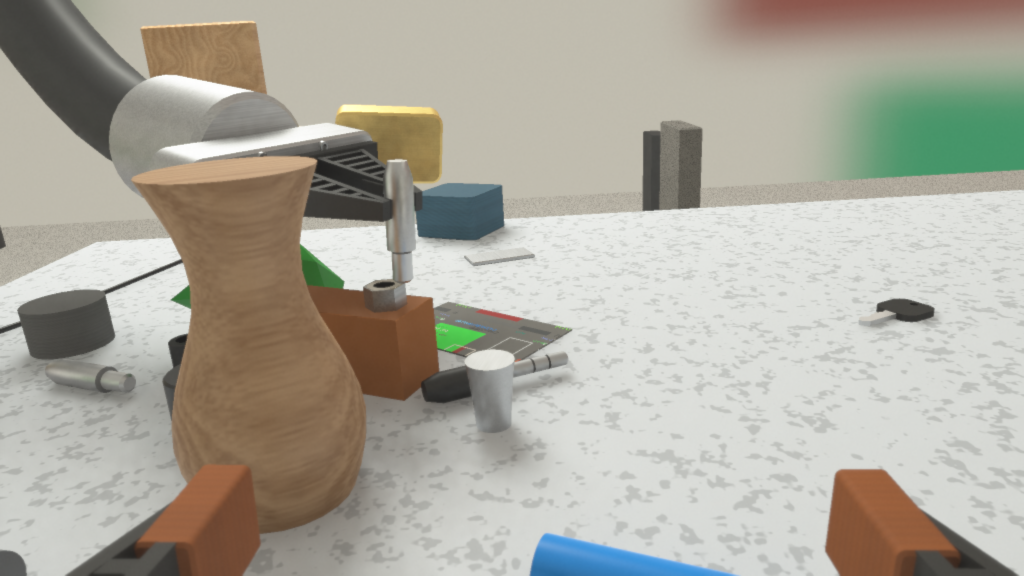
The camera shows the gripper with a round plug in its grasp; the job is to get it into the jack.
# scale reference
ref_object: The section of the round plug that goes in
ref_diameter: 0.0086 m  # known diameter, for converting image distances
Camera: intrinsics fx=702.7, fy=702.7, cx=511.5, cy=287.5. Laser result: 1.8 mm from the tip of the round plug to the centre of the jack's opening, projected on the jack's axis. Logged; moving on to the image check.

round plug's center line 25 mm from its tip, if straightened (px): (397, 223)
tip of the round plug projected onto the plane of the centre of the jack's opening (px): (403, 285)
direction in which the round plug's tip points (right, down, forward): [0.00, 0.96, 0.29]

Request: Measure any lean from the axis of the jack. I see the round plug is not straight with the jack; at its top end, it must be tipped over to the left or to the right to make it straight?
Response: It must be tipped to the left.

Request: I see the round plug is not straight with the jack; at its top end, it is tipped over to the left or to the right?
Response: It is tipped to the right.
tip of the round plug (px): (403, 281)
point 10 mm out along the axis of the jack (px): (381, 262)
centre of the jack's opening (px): (384, 284)
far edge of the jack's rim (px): (383, 281)
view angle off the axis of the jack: 72.9°
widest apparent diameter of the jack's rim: 22 px
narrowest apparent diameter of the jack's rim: 6 px

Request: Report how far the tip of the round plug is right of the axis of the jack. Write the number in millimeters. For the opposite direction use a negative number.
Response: 8.1

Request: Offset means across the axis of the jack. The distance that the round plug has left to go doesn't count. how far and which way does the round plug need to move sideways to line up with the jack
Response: 8.1 mm left
